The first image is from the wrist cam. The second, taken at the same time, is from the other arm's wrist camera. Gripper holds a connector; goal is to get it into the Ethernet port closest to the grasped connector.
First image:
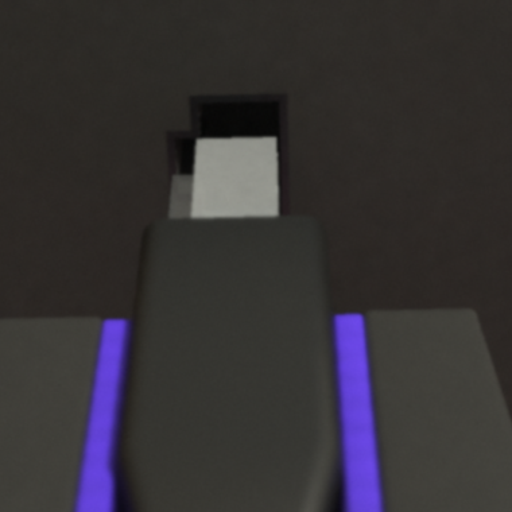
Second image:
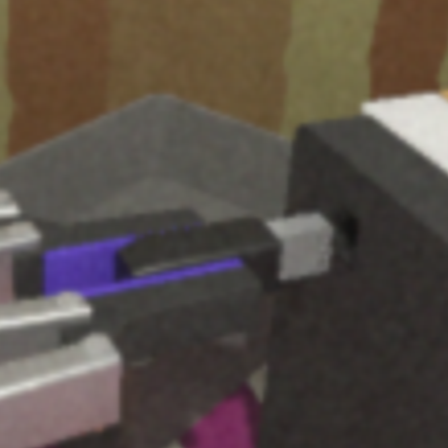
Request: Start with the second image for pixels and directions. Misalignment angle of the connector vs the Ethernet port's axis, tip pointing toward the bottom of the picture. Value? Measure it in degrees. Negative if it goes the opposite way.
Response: 0

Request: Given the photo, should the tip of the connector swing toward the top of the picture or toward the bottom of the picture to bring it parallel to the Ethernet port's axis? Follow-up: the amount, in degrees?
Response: 0 degrees

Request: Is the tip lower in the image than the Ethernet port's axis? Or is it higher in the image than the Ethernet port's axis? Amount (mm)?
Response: 0.0 mm

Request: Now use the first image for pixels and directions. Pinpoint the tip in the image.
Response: (238, 198)

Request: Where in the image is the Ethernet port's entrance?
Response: (241, 164)

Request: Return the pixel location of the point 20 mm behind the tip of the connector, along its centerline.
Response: (236, 326)

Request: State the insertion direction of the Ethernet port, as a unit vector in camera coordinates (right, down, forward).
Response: [-0.01, -0.58, 0.81]

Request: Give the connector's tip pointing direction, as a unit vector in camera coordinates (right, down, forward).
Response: [-0.01, -0.59, 0.81]

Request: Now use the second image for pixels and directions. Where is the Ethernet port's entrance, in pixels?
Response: (347, 237)

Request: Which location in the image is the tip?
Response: (324, 241)

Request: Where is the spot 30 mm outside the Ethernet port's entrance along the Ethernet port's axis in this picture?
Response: (232, 260)

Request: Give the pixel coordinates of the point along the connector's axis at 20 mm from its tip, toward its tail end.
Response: (247, 256)

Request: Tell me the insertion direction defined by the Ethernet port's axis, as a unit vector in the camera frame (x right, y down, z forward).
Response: [0.86, -0.17, 0.47]

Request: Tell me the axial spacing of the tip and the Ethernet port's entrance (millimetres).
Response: 6.2

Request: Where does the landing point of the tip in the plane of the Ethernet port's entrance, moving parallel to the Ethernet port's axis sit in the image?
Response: (346, 237)

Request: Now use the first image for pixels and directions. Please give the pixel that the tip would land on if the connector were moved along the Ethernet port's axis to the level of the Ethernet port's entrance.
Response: (239, 165)

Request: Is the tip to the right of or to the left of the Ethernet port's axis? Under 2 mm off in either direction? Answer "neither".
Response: neither
